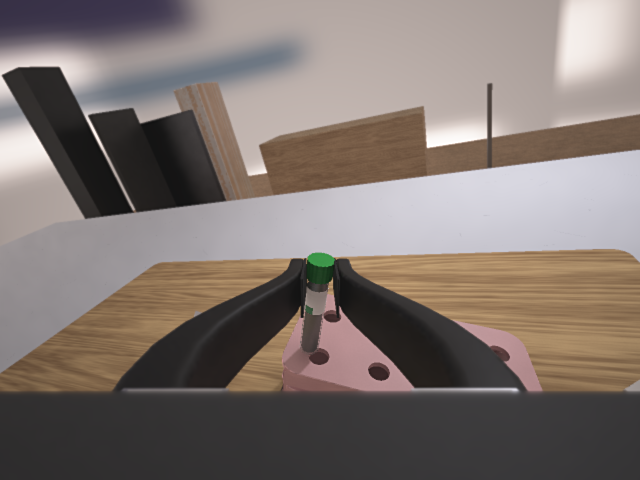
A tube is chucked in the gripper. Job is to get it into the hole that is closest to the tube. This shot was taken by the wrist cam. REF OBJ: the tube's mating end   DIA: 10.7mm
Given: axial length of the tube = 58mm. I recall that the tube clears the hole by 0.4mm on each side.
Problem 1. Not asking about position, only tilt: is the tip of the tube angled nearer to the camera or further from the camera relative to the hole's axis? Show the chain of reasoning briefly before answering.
If it were straight, the tube would be seen about 42° from end-on
It's seen about 44° from end-on
Its back end leans 44 - 42 = 2° further from the camera, so its tip points nearer to the camera
Answer: nearer

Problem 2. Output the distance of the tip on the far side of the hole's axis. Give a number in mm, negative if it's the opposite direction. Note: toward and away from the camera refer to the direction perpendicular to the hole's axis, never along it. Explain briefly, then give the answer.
Tip at x=309, y=348, hole at x=319, y=356
Gap along the axis ≈ 2.4 mm
Pushed straight in, it lands at x=308, y=350
Its miss has a component of 4.6 px further from the camera
Scale that way ≈ 1.44 px/mm
Offset = 4.6 / 1.44 = 3.2 mm
Answer: 3.2

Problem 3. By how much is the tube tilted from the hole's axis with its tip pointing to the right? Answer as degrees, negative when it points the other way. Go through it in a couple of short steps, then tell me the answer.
Tip at x=309, y=348
50 mm back along its center line: x=319, y=273
If it were straight, that would be at x=312, y=275
The difference has a component of 6.9 px to the right
At about 2.07 px/mm, that's 6.9 / 2.07 = 3.3 mm
Its back end leans asin(3.3 / 50) = 4° that way, so its tip points to the left
Answer: -4

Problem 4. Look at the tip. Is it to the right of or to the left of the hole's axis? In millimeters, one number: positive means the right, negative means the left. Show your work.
Tip at x=309, y=348, hole at x=319, y=356
Gap along the axis ≈ 2.4 mm
Pushed straight in, it lands at x=308, y=350
Its miss has a component of 10.5 px to the left
Scale that way ≈ 1.79 px/mm
Offset = 10.5 / 1.79 = 5.9 mm
Answer: -5.9

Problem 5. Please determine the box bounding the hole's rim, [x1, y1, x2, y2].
[308, 348, 329, 364]

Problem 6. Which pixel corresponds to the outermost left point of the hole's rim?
x=308, y=355

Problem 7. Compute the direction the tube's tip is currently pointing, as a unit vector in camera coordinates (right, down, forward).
[-0.12, 0.88, 0.46]

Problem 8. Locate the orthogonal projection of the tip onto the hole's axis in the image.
x=319, y=353
